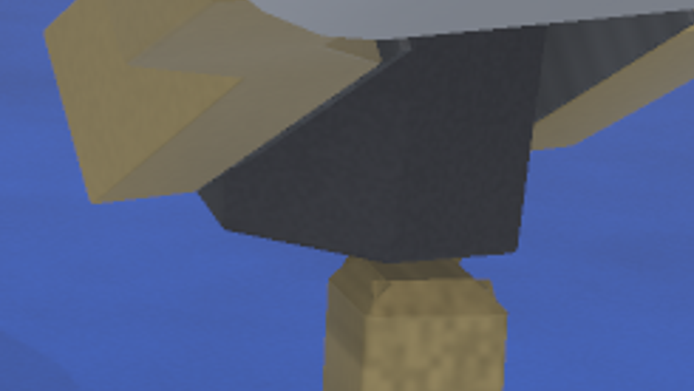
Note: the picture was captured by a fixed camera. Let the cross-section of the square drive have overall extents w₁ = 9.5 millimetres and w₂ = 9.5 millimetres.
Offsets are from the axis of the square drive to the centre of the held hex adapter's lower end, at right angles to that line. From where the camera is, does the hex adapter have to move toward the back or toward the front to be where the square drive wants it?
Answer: back
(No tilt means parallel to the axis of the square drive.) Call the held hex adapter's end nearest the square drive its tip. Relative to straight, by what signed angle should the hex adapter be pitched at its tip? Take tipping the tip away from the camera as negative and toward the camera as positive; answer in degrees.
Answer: -1.5°
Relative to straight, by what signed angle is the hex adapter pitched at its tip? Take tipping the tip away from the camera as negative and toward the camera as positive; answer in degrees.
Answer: +1.5°
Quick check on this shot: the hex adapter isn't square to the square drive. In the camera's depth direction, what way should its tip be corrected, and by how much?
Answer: Away from the camera, 1.5°
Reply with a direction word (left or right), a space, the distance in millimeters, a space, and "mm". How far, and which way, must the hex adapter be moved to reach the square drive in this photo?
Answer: right 4.5 mm
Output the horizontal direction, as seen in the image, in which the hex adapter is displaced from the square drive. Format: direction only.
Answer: left
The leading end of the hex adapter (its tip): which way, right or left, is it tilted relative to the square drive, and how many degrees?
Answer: Left, 4.0°
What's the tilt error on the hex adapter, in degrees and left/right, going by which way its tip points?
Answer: 4.0° left
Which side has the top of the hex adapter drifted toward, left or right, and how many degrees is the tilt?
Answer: Right, 4.0°
